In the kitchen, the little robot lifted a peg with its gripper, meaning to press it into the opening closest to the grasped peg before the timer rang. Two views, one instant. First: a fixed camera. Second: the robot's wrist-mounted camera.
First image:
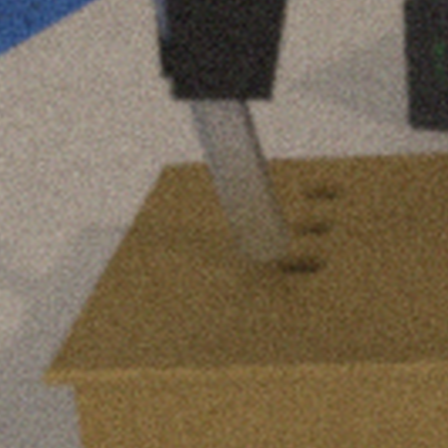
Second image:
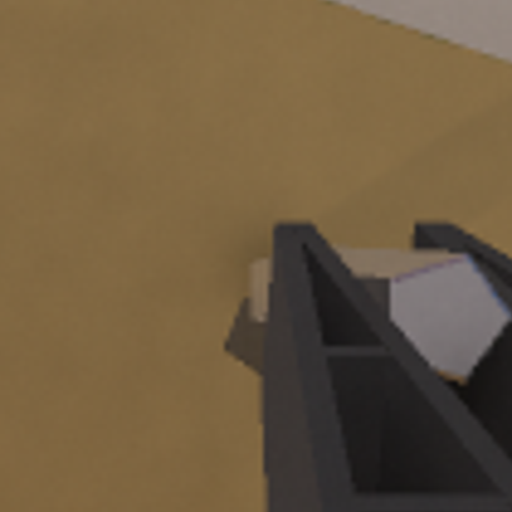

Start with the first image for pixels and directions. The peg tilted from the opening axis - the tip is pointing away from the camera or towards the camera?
away
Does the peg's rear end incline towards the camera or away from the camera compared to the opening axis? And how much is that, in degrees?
towards, 6 degrees
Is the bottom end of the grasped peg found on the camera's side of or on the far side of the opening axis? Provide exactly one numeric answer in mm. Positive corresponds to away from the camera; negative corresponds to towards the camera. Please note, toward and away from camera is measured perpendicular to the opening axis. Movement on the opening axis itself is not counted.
0.3
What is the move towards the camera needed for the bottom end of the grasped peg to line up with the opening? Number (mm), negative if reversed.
0.3
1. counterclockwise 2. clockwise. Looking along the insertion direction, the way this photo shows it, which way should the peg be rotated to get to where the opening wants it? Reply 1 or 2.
2
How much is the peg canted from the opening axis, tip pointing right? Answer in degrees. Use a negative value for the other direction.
12
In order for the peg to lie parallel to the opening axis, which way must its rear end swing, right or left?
right
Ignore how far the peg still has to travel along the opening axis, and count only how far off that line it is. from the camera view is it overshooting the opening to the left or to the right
to the left
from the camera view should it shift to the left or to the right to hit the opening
to the right
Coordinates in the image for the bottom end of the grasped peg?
[266, 251]
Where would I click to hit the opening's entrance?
[302, 264]
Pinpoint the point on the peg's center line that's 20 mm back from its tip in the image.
[228, 135]
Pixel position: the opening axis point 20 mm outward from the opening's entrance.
[291, 139]
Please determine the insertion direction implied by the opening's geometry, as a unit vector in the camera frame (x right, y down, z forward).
[0.07, 0.89, 0.45]
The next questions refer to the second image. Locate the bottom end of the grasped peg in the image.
[289, 290]
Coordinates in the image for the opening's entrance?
[268, 334]
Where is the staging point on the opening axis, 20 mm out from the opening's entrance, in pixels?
[323, 398]
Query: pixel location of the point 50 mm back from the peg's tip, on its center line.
[429, 315]
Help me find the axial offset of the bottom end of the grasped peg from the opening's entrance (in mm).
2.5 mm
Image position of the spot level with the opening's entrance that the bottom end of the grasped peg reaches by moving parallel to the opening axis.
[283, 283]
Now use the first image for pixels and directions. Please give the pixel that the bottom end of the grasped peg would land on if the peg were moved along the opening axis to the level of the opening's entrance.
[268, 266]
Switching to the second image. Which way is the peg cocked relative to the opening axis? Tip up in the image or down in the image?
down
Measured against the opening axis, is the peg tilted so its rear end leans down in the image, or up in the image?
up
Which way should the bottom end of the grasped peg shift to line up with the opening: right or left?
left
